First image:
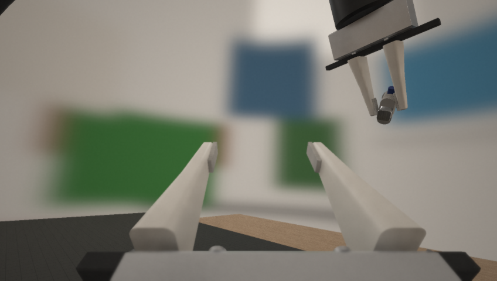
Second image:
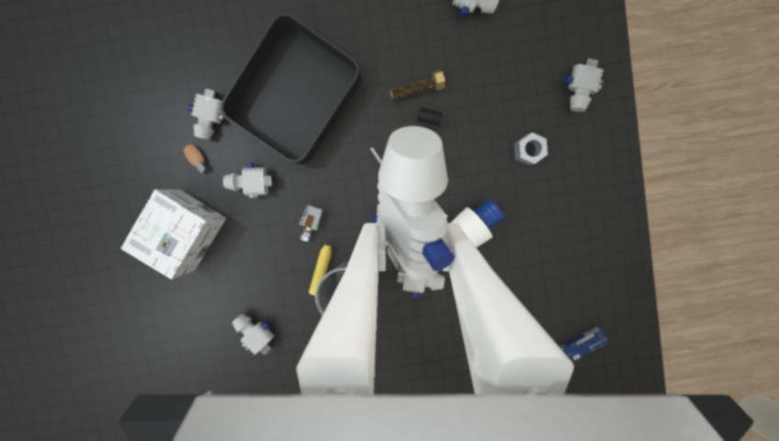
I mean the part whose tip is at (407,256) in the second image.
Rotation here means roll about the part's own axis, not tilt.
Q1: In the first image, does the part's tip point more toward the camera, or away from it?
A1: Toward

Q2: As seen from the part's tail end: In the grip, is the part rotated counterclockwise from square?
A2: Yes

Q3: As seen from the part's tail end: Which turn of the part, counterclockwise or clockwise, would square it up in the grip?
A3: Clockwise
